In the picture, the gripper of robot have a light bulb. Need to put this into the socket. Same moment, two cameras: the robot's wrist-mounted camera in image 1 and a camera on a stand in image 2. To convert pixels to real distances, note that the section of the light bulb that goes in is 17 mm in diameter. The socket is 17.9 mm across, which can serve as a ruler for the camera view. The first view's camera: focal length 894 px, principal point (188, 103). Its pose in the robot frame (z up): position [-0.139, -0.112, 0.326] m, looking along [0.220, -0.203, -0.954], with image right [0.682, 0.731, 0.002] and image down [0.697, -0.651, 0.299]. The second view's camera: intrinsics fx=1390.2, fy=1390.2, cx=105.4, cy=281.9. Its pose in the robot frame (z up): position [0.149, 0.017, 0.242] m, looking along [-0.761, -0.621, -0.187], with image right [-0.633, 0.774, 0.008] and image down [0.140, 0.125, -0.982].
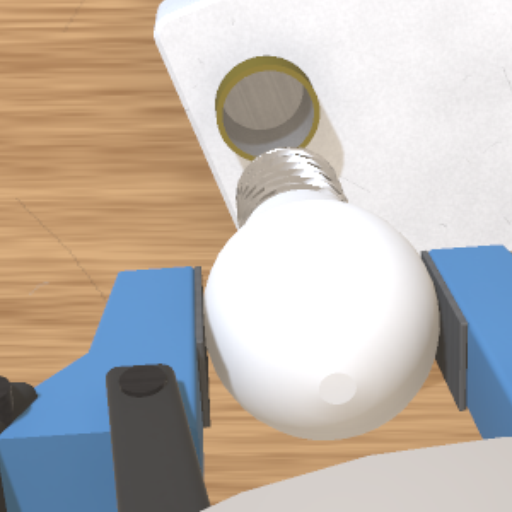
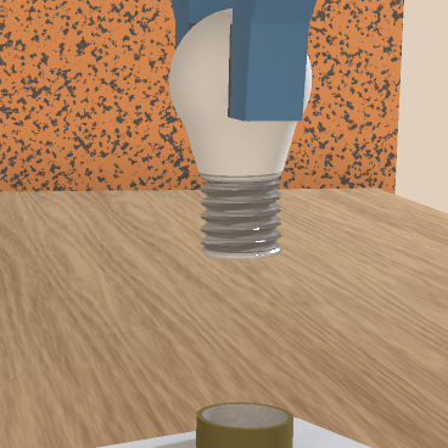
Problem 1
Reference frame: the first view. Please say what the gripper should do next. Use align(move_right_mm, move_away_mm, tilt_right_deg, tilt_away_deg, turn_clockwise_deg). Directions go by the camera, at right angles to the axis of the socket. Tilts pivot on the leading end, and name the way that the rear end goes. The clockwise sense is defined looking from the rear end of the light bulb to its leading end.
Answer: align(0.4, -1.7, 0, -2, 0)
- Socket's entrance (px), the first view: (268, 114)
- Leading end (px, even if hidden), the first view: (287, 193)
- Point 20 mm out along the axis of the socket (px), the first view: (278, 150)
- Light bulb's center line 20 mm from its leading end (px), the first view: (303, 254)
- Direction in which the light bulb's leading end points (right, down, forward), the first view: [-0.01, -0.33, 0.94]
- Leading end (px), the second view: (241, 253)
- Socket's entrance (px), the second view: (244, 415)
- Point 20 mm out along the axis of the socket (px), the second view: (247, 322)
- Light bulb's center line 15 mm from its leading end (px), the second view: (240, 180)
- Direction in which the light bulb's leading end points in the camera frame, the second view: [0.02, 0.98, 0.19]
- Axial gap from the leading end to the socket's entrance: 34.6 mm
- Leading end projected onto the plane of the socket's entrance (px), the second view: (236, 415)
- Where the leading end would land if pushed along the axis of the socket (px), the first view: (268, 123)

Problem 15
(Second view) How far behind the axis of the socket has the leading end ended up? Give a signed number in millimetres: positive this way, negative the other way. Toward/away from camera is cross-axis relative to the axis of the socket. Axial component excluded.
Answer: -0.5

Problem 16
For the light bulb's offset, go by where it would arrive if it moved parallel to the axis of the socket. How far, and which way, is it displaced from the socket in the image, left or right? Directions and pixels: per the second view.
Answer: 1.7 mm left

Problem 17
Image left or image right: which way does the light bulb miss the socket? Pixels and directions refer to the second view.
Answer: Image left
